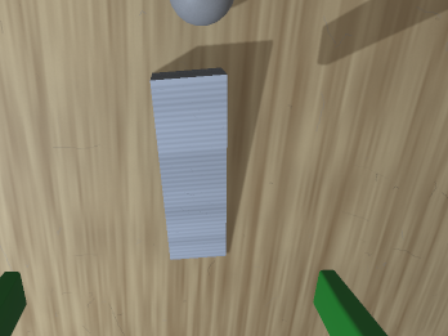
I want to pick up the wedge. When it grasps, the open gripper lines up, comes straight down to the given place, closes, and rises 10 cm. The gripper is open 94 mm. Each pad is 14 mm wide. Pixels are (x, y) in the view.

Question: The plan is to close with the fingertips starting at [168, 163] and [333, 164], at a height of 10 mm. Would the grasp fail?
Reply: Yes.
